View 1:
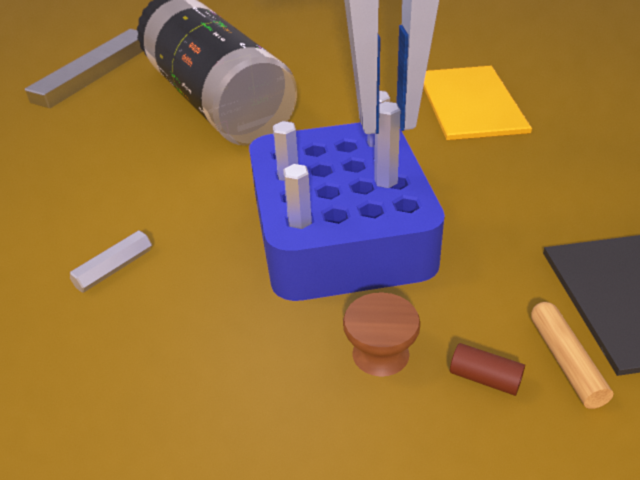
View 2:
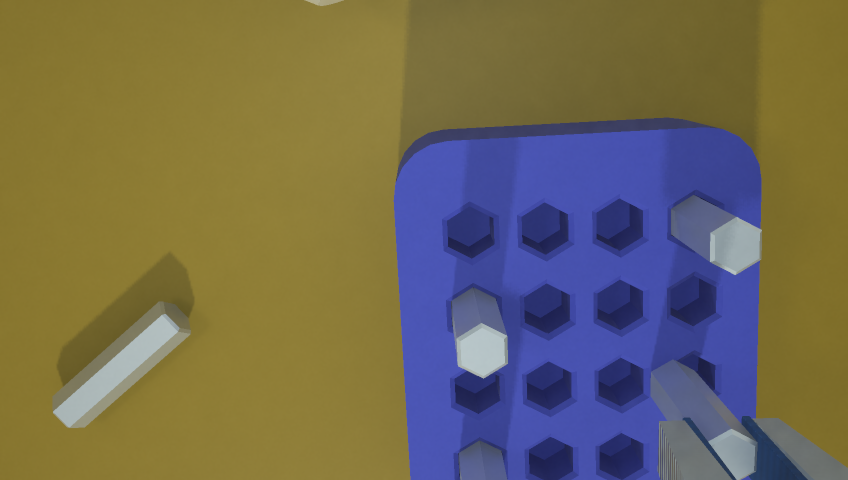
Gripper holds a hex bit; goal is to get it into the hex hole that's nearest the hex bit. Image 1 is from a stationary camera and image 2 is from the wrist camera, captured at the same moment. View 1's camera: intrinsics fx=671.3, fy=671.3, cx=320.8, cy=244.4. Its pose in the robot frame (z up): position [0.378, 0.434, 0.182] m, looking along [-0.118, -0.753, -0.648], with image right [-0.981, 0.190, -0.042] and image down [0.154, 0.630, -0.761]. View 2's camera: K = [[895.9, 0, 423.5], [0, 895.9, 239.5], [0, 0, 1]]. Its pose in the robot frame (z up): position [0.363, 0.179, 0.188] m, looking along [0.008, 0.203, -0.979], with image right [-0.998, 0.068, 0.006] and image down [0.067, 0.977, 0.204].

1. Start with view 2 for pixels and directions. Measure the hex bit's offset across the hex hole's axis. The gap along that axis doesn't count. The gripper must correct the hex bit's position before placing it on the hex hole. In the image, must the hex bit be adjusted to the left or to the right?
To the right

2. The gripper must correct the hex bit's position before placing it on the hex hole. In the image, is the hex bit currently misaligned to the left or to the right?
To the left

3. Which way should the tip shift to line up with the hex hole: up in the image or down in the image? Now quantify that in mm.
0 mm

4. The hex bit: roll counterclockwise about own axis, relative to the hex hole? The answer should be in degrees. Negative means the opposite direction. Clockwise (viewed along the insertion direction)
-1

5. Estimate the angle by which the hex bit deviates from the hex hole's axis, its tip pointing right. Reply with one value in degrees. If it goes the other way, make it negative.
0
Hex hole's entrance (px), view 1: [396, 181]
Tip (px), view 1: [385, 182]
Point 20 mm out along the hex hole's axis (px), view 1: [398, 134]
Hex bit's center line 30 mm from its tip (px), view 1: [387, 109]
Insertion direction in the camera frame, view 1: [0.04, 0.76, 0.65]
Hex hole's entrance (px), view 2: [694, 380]
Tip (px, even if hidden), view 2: [671, 382]
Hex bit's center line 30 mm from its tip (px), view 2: [729, 456]
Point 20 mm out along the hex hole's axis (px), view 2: [733, 426]
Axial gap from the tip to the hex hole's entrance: 0 mm
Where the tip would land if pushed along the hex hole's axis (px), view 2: [671, 381]
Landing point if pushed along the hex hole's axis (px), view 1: [385, 182]

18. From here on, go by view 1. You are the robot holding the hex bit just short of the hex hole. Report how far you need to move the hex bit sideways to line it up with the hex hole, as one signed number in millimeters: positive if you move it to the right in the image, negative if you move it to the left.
+4 mm

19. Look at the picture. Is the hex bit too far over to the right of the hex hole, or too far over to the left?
left
